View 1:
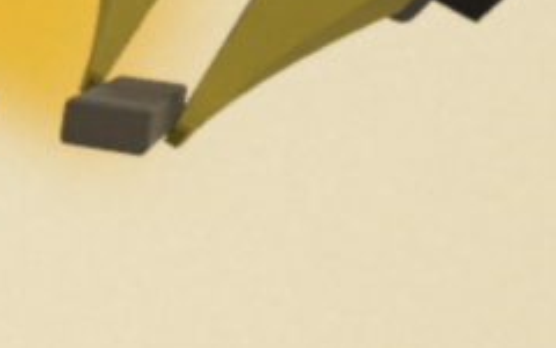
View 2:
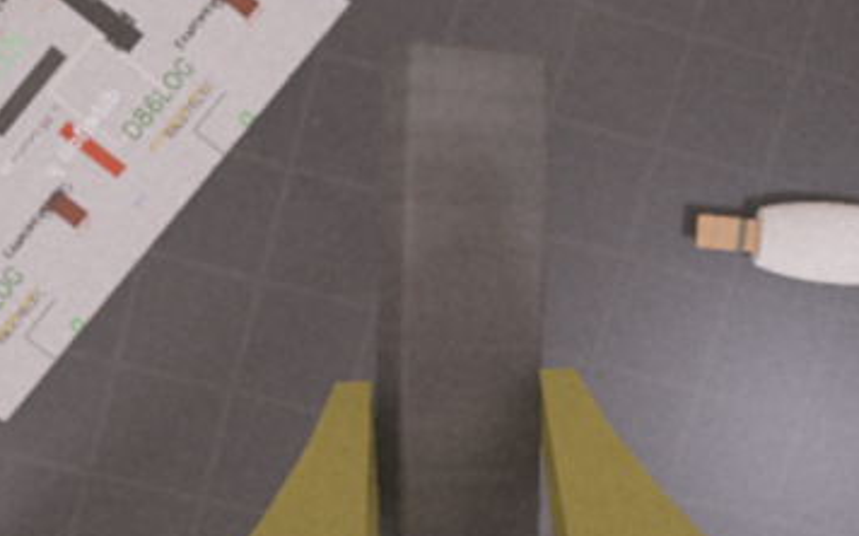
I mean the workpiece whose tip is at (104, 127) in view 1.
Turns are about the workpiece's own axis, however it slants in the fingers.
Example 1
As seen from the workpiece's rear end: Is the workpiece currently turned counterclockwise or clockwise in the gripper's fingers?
Clockwise

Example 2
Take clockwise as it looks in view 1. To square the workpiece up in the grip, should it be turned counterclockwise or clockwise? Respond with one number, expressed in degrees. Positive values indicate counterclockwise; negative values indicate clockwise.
-23
